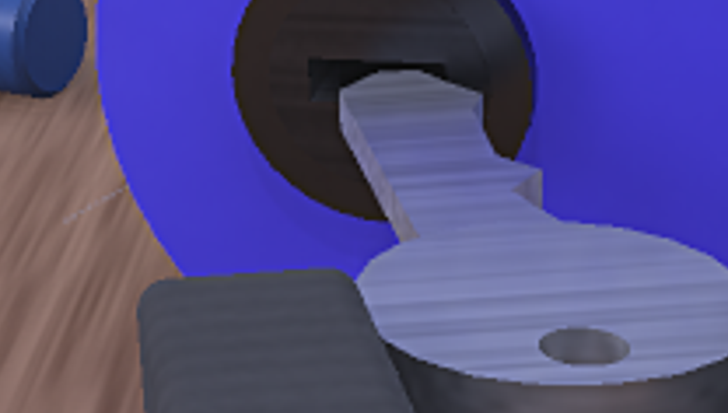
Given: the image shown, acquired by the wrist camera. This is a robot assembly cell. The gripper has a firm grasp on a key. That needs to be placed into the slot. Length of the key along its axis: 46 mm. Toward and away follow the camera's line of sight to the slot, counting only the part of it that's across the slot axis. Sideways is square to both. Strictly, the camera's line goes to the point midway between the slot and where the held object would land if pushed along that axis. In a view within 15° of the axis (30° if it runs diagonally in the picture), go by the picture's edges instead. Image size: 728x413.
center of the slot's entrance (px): (377, 82)
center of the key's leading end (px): (397, 89)
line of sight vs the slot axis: 22 degrees
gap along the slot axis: 0.6 mm
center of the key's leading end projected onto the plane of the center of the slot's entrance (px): (399, 86)
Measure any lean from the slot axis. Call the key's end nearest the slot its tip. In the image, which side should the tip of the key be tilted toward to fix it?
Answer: Right
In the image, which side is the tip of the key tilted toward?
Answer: Left
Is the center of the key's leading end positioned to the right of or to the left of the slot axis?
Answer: right
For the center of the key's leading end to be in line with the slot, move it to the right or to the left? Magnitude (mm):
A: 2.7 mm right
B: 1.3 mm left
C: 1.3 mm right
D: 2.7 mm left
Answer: B
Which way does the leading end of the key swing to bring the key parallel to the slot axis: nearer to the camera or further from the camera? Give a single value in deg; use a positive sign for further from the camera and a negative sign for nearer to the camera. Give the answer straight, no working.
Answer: -11
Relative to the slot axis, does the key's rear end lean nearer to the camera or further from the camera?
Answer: nearer
